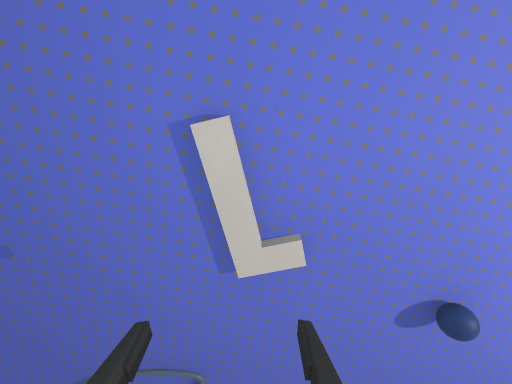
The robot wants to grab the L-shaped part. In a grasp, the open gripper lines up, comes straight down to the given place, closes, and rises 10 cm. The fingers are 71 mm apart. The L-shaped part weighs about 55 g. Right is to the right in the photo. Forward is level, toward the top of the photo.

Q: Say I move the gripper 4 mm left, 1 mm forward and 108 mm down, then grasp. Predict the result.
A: It's held firmly, and lifts cleanly.
